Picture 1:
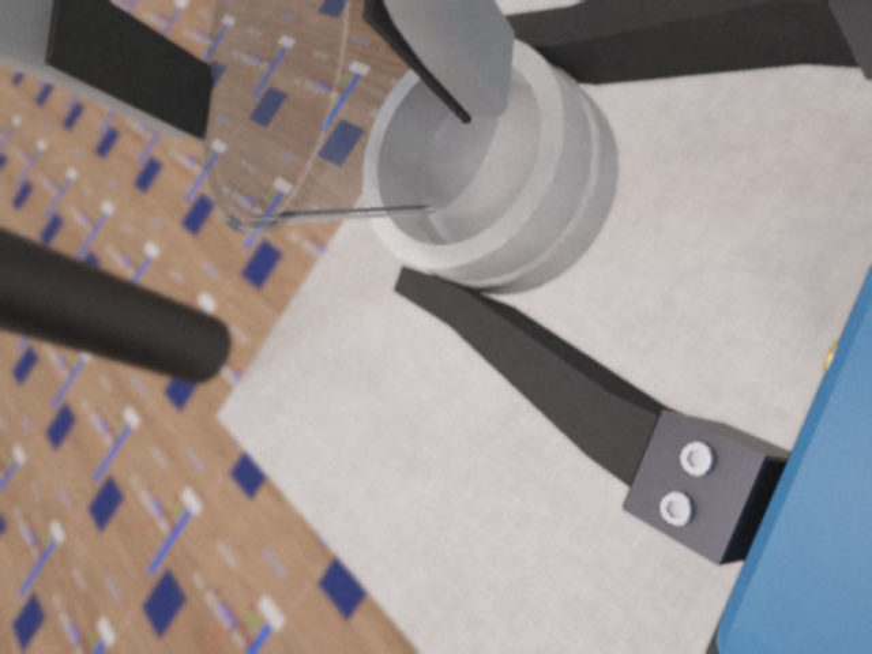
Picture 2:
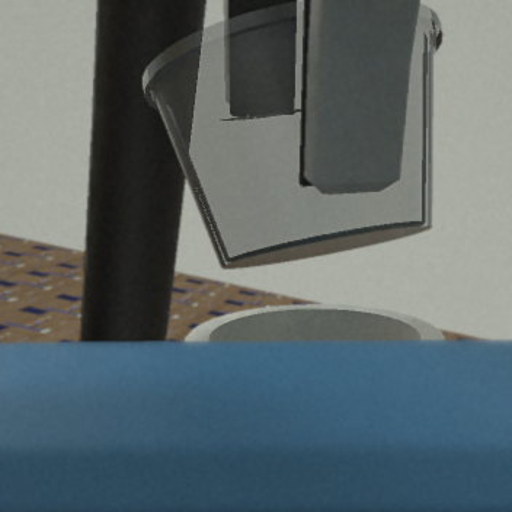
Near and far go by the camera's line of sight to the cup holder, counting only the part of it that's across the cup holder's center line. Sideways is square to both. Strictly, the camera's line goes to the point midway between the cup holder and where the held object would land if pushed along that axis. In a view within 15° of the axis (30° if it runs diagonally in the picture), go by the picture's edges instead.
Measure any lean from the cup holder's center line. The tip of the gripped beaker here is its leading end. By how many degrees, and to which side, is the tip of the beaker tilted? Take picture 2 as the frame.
10° to the right

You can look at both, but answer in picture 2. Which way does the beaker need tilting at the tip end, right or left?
Left

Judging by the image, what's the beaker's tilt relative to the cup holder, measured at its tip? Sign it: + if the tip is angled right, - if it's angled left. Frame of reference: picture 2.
10°

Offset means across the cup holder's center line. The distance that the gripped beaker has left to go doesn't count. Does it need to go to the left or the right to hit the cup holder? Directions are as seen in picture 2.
left

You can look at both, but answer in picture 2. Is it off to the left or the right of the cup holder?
right

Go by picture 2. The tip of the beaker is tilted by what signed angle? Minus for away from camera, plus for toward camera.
+13°

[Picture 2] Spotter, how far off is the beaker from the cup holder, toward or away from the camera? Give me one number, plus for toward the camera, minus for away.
+6.6 mm

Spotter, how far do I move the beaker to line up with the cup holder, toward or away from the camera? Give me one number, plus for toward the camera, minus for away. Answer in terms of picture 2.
-6.6 mm

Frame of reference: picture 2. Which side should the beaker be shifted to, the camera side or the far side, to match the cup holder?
The far side, 6.6 mm.
